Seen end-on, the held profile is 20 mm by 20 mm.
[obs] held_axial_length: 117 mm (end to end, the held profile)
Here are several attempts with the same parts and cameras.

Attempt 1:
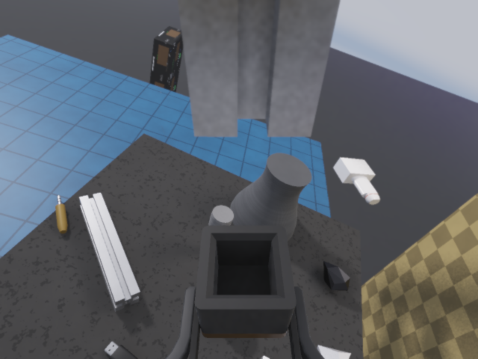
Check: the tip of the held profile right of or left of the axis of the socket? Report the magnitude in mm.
right, 0.1 mm
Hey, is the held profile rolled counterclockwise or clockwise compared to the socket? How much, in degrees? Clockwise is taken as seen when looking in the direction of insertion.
0 deg
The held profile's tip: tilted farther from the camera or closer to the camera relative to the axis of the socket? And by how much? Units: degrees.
0 deg
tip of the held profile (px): (250, 106)

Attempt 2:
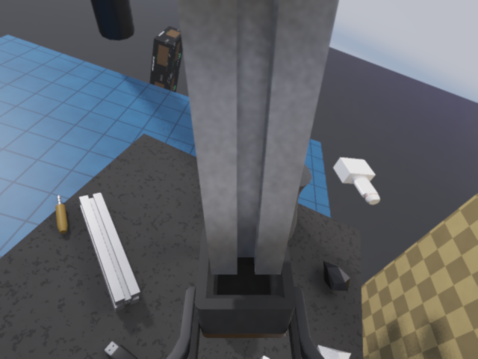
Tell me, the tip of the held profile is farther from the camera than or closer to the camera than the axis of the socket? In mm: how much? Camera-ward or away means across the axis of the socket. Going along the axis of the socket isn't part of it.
0.0 mm
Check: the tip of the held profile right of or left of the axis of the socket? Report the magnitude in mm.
0.0 mm
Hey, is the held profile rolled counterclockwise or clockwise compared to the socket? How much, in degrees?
0 deg
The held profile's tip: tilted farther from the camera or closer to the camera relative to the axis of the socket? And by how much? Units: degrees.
0 deg
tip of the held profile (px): (245, 244)

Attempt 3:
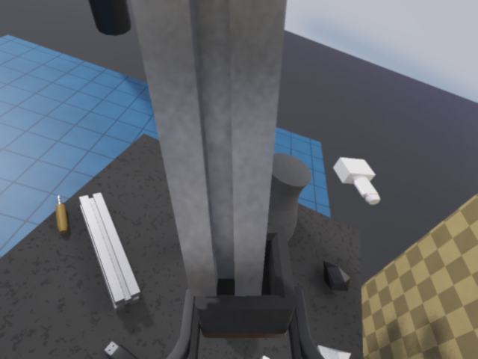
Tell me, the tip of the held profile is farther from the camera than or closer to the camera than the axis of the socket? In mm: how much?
closer, 4.9 mm
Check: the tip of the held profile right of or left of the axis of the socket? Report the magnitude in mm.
left, 5.8 mm
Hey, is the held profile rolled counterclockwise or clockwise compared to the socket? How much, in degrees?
0 deg
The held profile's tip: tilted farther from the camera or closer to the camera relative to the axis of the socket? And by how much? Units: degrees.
closer, 5 deg
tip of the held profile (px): (226, 265)

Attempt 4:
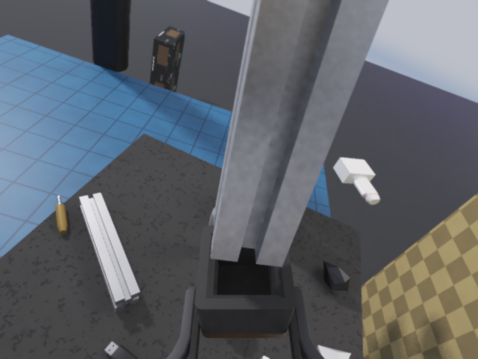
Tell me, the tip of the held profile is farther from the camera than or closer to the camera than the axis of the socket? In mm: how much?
closer, 0.1 mm
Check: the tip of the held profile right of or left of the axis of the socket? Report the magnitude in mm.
0.0 mm
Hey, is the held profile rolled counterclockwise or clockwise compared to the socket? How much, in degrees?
0 deg
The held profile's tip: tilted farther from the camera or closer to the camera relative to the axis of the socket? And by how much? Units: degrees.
closer, 12 deg
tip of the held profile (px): (245, 236)

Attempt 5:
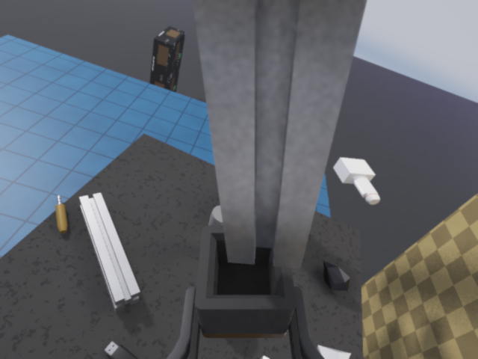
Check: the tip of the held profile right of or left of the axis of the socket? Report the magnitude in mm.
right, 5.9 mm
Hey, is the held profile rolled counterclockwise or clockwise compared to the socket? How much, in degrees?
clockwise, 7 deg
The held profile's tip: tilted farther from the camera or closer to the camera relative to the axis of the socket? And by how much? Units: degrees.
farther, 3 deg
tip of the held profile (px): (265, 234)
